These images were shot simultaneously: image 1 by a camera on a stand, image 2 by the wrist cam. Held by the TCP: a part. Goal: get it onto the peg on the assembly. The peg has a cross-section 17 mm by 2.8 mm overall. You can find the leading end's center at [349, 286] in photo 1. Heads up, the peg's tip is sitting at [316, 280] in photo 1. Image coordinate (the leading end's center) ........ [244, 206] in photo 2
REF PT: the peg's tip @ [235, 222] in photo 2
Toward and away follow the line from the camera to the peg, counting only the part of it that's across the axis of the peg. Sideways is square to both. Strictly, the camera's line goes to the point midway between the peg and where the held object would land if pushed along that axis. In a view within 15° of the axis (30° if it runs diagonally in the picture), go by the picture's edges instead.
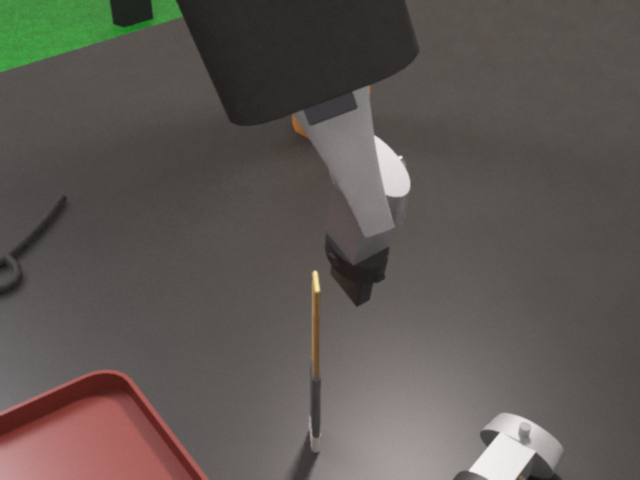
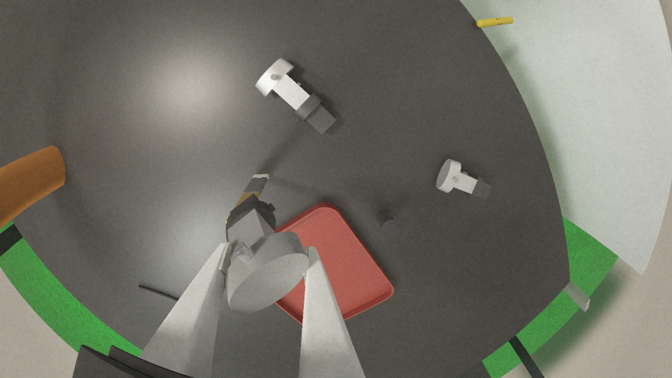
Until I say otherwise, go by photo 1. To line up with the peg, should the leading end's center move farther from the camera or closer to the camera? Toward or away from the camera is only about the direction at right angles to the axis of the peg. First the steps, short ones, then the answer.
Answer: Photo 1: leading end at [349, 286], peg at [316, 280]
Photo 2: leading end at [244, 206], peg at [235, 222]
Let g be the gap along the axis, d the offset away from photo 1's camera, and s the offset to the right in photo 1
s ≈ 15.7 mm
In photo 1 it looks -2.6 mm out along the axis: 0.8 g + 0.6 d - 0.02 s = -2.6
In photo 2 it looks 0.3 mm across the axis (right is positive): -0.88 d - 0.48 s = 0.3
Solving: g = 3.8 mm, d = -8.9 mm
Final answer: Farther
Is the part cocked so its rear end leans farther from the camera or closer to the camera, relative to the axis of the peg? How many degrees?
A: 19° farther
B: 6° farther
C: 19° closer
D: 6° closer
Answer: C
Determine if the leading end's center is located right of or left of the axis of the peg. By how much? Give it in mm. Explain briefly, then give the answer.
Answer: Leading end at [349, 286], peg at [316, 280]
Gap along the axis ≈ 3.9 mm
Pushed straight on, it lands at [349, 293]
Its miss has a component of 33.4 px right
Scale that way ≈ 2.13 px/mm
Offset = 33.4 / 2.13 = 15.7 mm
Final answer: Right, 15.7 mm
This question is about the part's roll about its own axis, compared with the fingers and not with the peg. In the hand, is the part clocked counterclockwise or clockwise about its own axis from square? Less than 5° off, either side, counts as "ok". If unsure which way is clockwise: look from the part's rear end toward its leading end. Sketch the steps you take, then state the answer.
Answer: Across its leading end, its midline runs from [342, 290] to [356, 283]
Square in the fingers, that would run from [341, 286] to [357, 286]
So it's rolled about 31° counterclockwise
Final answer: Counterclockwise
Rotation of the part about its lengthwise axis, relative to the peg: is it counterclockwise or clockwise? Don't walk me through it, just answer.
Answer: Counterclockwise
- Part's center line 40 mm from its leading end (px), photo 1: [358, 234]
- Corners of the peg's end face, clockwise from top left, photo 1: [313, 271], [316, 271], [318, 290], [315, 290]
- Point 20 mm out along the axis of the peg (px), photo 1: [316, 246]
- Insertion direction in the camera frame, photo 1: [-0.01, 0.83, 0.55]
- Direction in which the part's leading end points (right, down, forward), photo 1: [-0.07, 0.60, 0.80]
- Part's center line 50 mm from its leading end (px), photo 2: [254, 241]
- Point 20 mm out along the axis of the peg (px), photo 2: [228, 236]
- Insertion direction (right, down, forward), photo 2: [-0.09, -0.38, 0.92]
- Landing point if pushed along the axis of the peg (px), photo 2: [246, 204]
